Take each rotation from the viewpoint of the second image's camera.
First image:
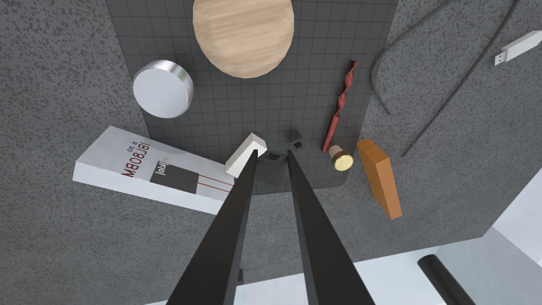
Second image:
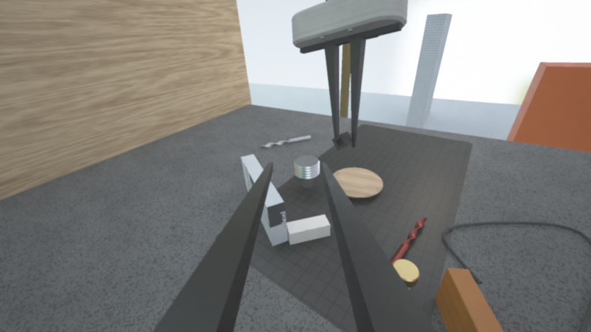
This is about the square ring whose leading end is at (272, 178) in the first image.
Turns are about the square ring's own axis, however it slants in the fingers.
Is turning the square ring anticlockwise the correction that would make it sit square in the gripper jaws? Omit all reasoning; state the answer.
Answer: No
